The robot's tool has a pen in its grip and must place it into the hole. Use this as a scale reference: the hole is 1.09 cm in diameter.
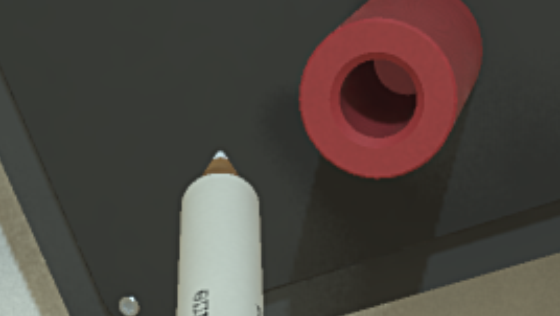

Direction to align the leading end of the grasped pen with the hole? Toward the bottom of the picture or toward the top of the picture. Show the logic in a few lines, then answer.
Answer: Leading end at [220, 154], hole at [376, 100]
Gap along the axis ≈ 5.9 mm
Pushed straight in, it lands at [231, 144]
Its miss has a component of 52.9 px toward the bottom of the picture
Scale that way ≈ 7.04 px/mm
Offset = 52.9 / 7.04 = 7.5 mm
Final answer: Up
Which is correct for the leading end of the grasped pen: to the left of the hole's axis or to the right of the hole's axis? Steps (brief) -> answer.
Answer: Leading end at [220, 154], hole at [376, 100]
Gap along the axis ≈ 5.9 mm
Pushed straight in, it lands at [231, 144]
Its miss has a component of 144.0 px left
Scale that way ≈ 6.91 px/mm
Offset = 144.0 / 6.91 = 20.8 mm
Final answer: Left
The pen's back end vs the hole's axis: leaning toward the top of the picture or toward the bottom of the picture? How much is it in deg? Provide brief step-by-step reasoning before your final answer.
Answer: Leading end at [220, 154]
30 mm back along its center line: [220, 275]
If it were straight, that would be at [155, 215]
The difference has a component of 59.9 px toward the bottom of the picture
At about 7.79 px/mm, that's 59.9 / 7.79 = 7.7 mm
Its back end leans asin(7.7 / 30) = 15° that way, so its leading end points toward the top of the picture
Final answer: 15° down
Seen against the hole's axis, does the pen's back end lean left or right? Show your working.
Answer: Leading end at [220, 154]
30 mm back along its center line: [220, 275]
If it were straight, that would be at [155, 215]
The difference has a component of 59.8 px right
At about 7.81 px/mm, that's 59.8 / 7.81 = 7.7 mm
Its back end leans asin(7.7 / 30) = 15° that way, so its leading end points left
Final answer: Right
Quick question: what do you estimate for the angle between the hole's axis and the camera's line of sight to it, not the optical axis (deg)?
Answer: 15
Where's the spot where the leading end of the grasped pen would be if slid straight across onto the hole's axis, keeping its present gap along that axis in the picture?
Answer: [369, 110]
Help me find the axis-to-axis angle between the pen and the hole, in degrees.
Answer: 21
